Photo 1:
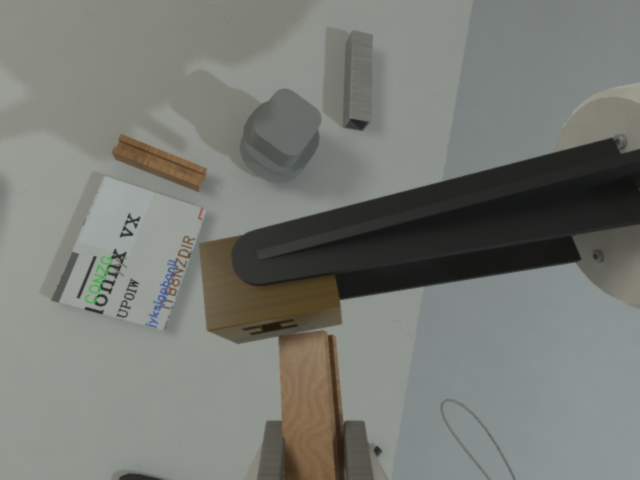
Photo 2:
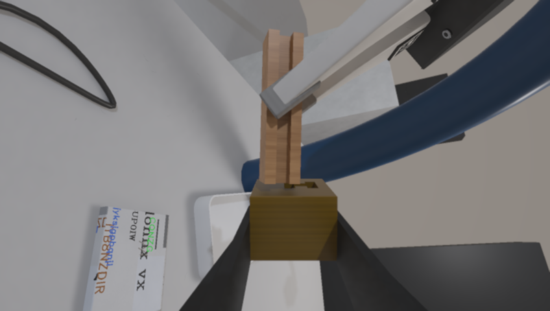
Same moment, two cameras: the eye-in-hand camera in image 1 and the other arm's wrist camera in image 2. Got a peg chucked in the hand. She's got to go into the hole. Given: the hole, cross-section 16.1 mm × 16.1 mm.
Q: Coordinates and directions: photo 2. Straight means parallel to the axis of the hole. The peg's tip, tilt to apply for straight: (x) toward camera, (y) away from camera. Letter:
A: y
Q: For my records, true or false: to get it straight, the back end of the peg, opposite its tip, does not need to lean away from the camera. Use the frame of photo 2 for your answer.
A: True
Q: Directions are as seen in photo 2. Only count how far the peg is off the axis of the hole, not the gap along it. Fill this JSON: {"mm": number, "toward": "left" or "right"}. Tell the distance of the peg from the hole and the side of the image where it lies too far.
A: {"mm": 10.3, "toward": "left"}
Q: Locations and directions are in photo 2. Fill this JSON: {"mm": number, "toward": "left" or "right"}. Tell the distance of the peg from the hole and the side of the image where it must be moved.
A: {"mm": 10.3, "toward": "right"}
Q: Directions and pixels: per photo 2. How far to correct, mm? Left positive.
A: -10.3 mm
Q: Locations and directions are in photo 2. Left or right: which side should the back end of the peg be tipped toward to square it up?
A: Left
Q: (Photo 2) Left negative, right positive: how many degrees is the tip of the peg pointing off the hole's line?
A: -1.6°
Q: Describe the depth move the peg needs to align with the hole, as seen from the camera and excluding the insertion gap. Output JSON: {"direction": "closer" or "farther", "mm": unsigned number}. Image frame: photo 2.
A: {"direction": "farther", "mm": 10.9}
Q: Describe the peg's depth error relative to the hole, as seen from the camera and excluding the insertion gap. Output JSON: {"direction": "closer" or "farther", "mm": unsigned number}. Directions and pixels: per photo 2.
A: {"direction": "closer", "mm": 10.9}
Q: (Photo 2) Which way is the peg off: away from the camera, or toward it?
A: toward
